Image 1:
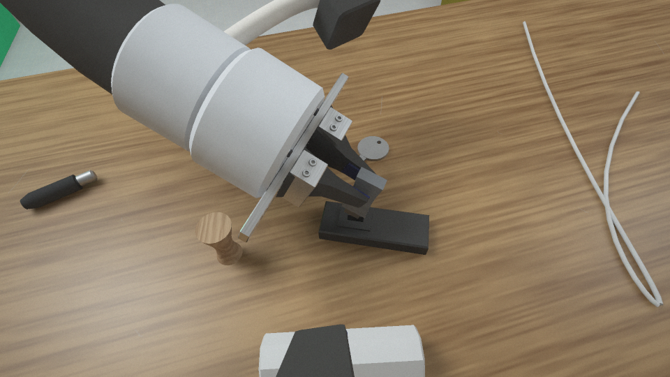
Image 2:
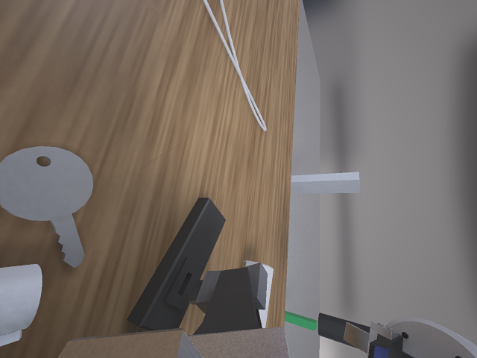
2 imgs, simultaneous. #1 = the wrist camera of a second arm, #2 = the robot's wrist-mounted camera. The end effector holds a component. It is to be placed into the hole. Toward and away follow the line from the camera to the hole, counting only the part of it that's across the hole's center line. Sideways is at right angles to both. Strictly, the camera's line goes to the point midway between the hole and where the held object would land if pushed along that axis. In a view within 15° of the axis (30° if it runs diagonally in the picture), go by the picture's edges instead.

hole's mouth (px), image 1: (355, 218)
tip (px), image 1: (351, 213)
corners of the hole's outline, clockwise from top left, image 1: (347, 214), (363, 217), (363, 222), (346, 219)
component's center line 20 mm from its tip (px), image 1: (360, 198)
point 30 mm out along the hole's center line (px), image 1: (356, 195)
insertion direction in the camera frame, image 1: [0.02, 0.59, 0.81]
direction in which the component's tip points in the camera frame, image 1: [-0.27, 0.58, 0.77]
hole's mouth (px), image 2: (185, 283)
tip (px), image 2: (193, 292)
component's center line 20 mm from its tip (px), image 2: (223, 289)
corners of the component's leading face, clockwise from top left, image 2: (195, 281), (198, 284), (191, 304), (187, 300)
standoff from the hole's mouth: 7.6 mm
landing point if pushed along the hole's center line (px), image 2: (183, 289)
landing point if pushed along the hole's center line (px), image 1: (351, 219)
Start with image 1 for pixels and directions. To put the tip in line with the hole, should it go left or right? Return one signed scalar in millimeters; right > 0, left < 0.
2.8
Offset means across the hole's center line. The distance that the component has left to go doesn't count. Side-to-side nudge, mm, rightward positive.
2.8 mm
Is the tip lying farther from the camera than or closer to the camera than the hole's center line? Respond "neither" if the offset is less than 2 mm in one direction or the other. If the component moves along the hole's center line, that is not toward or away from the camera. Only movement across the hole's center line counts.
neither
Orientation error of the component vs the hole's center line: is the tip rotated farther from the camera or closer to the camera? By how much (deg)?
3 degrees closer
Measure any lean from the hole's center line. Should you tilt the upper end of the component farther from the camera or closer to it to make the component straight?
closer
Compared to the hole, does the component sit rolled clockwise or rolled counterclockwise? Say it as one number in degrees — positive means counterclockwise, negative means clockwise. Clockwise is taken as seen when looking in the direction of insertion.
-13
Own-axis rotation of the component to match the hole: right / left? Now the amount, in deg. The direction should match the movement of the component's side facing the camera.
13 degrees right
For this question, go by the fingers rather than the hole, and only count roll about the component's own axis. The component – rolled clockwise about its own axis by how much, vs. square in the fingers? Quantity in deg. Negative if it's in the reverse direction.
0
